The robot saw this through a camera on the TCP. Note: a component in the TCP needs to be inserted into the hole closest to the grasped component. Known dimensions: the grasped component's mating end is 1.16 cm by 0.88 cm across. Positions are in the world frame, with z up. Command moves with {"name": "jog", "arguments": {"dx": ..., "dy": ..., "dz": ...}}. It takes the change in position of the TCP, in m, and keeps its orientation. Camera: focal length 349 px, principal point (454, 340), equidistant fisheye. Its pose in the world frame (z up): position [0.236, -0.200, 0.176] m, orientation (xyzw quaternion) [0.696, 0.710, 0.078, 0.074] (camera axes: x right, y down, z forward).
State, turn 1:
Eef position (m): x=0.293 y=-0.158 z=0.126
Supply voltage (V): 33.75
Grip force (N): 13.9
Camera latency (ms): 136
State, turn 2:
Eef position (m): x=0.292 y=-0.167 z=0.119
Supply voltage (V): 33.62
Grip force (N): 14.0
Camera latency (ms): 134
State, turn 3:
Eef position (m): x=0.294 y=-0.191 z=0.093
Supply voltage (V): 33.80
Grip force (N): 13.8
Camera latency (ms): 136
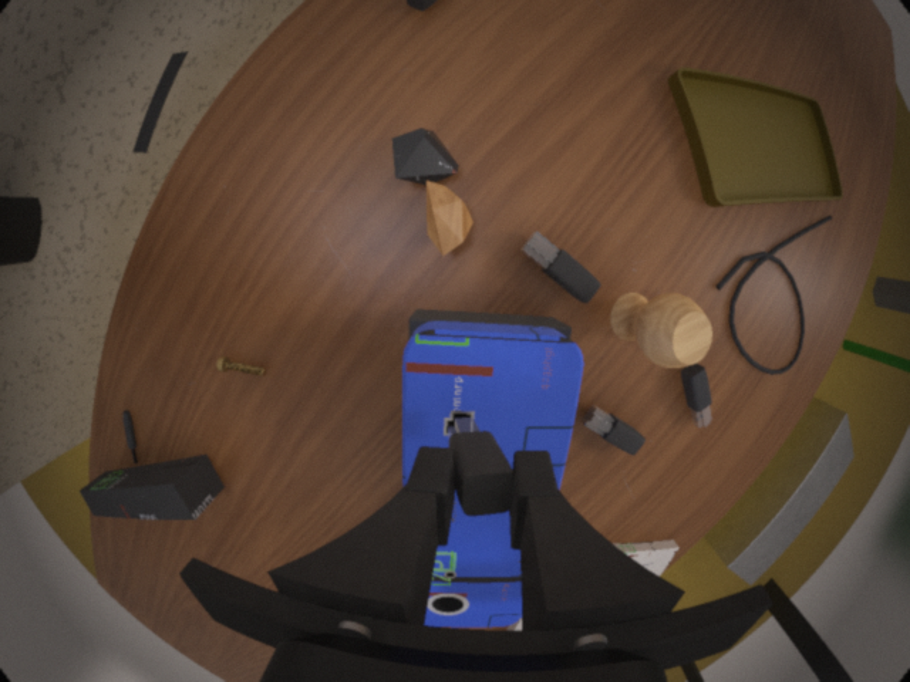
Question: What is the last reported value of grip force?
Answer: 13.8 N
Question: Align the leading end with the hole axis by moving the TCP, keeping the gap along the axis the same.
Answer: {"name": "jog", "arguments": {"dx": 0.003, "dy": -0.001, "dz": 0.000}}
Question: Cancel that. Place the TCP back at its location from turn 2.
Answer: {"name": "jog", "arguments": {"dx": -0.002, "dy": 0.024, "dz": 0.026}}
